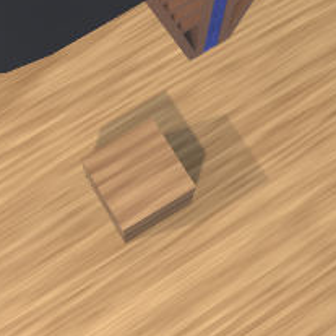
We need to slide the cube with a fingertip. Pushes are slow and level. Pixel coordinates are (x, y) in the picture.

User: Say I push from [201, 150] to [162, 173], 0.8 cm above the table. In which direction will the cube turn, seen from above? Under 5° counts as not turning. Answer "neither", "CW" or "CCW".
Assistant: neither
